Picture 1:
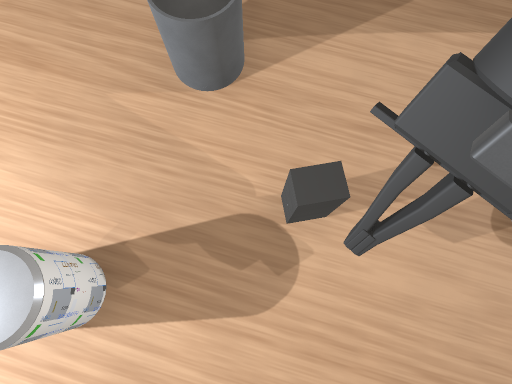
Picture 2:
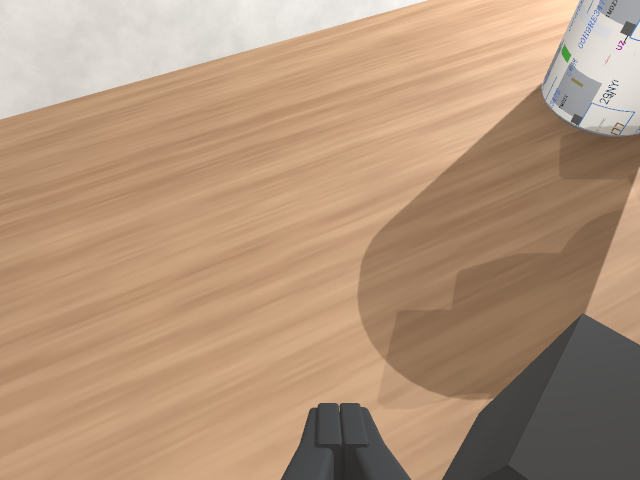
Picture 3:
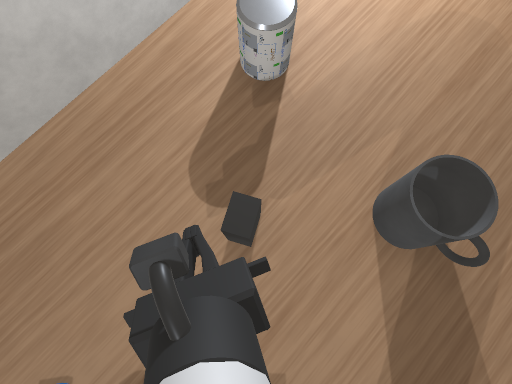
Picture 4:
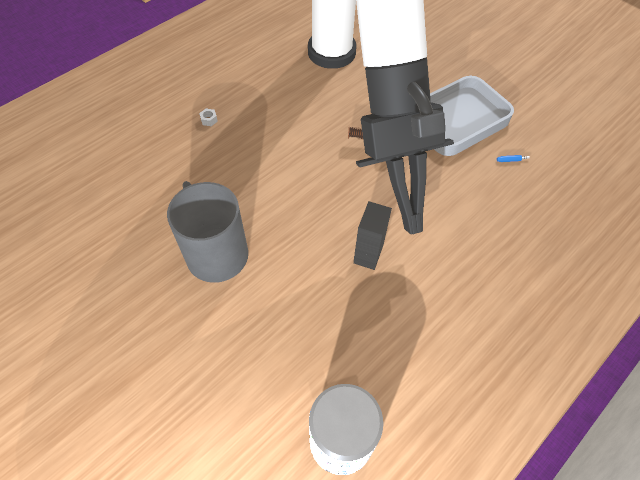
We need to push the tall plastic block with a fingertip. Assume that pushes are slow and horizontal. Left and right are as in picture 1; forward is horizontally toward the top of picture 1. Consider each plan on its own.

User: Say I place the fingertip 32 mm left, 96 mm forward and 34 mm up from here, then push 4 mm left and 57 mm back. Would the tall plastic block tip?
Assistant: Yes

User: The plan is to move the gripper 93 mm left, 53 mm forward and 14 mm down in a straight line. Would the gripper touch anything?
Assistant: Yes

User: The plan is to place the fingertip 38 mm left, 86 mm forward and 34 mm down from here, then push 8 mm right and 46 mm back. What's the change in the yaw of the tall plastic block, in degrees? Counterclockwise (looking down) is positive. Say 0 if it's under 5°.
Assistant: -54

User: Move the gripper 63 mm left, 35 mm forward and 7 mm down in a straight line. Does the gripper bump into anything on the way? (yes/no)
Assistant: yes

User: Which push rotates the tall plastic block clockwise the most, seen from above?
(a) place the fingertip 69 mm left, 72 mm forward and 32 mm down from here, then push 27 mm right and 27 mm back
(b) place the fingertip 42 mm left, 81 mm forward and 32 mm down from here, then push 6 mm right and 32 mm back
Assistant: (b)
